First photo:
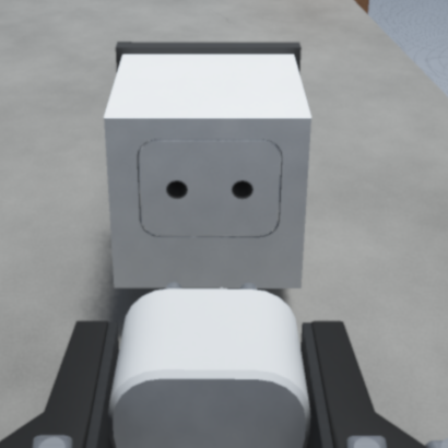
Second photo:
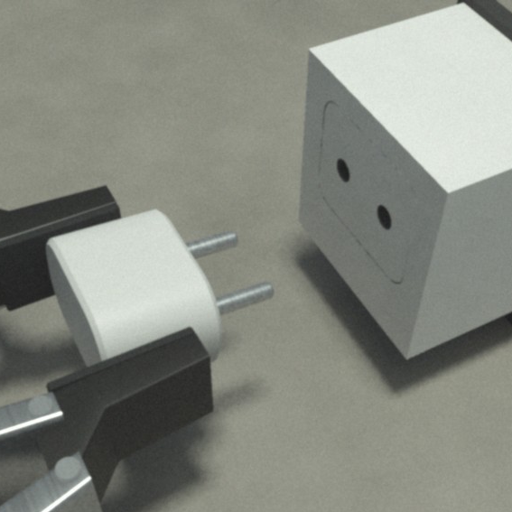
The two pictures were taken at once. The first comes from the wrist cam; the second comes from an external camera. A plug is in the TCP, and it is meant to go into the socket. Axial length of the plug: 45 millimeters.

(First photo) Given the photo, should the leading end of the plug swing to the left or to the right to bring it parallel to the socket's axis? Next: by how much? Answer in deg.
0°

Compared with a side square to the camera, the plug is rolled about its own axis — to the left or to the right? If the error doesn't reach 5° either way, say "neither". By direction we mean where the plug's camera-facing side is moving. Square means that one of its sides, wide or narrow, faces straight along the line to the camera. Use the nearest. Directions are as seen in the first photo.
neither

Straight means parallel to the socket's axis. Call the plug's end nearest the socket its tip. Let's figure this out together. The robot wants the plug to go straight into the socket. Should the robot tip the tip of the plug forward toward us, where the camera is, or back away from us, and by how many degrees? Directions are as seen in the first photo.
Forward toward us, 4 degrees.

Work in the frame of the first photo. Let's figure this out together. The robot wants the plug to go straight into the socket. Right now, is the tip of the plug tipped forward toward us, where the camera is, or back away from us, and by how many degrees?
Back away from us, 4 degrees.

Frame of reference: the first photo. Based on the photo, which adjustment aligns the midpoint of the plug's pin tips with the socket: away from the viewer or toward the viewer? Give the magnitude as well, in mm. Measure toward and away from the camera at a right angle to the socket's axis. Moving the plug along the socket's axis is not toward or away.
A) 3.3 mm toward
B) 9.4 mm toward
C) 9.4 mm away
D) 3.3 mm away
B

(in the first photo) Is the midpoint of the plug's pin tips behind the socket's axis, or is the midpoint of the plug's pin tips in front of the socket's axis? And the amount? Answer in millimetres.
9.4 mm behind
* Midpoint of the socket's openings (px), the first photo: [209, 189]
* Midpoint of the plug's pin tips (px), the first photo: [211, 288]
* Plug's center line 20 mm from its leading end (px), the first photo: [210, 342]
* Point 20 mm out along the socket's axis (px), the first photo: [209, 231]
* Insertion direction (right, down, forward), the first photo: [0.00, -0.37, 0.93]
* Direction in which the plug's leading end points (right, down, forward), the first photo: [0.01, -0.30, 0.95]
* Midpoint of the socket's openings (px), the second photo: [363, 193]
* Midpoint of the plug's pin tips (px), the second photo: [252, 262]
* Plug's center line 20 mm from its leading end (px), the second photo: [176, 286]
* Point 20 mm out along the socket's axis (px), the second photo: [292, 219]
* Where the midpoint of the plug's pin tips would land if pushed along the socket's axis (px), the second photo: [360, 221]
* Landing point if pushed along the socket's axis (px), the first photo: [211, 216]

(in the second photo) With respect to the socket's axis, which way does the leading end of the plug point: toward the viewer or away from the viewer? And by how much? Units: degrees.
3° away

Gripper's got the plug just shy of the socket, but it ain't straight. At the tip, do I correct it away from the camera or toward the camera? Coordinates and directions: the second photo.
Toward
